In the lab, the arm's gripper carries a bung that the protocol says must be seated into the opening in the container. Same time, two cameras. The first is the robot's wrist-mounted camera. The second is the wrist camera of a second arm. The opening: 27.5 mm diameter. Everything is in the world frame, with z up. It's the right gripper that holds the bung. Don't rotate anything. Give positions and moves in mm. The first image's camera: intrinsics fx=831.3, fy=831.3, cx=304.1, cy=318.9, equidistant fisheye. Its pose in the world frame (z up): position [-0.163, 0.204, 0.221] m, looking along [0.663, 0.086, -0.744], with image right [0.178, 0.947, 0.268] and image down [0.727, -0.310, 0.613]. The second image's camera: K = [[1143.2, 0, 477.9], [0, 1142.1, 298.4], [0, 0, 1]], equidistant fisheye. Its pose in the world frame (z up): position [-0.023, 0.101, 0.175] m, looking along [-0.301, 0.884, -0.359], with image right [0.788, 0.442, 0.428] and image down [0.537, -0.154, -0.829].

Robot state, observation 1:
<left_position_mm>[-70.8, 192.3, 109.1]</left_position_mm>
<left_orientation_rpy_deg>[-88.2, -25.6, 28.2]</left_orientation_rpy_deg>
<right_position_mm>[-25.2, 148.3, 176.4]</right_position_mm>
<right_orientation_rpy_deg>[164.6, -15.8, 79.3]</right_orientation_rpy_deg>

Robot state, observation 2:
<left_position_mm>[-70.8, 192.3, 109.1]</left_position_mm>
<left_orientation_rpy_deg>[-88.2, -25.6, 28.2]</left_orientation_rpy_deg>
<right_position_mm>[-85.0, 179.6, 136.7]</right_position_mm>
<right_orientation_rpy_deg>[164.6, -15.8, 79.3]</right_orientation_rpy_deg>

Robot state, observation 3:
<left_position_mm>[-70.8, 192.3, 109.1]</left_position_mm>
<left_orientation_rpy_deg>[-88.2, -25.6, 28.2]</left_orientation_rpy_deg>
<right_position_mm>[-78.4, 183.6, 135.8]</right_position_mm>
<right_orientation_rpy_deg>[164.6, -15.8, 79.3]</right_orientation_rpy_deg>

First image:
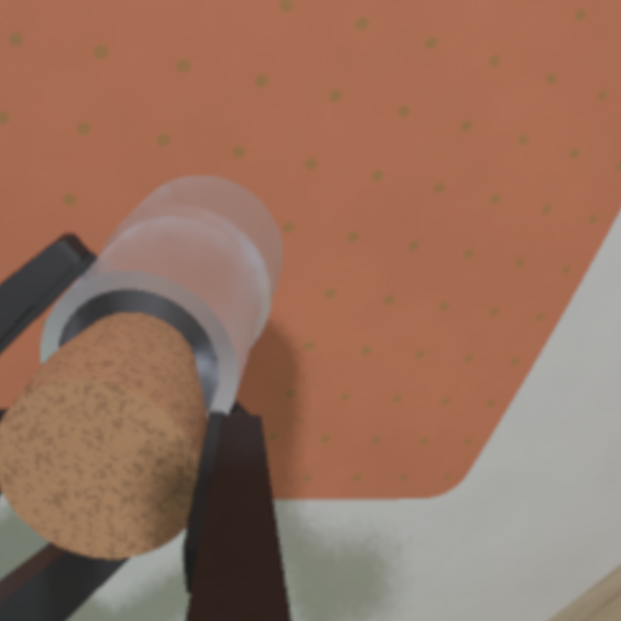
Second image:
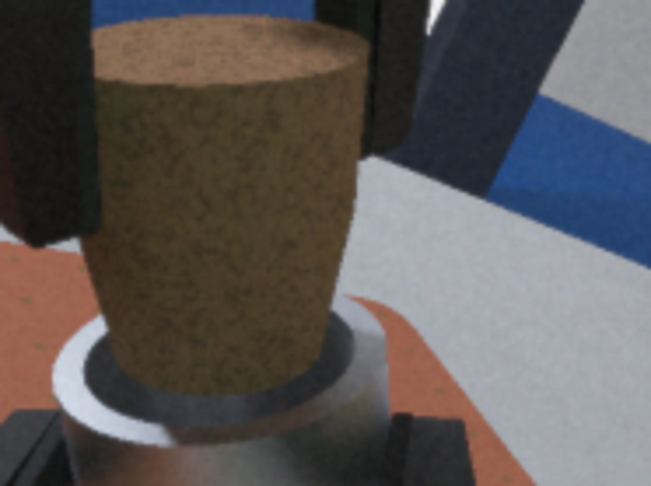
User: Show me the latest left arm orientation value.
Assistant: [-88.2, -25.6, 28.2]
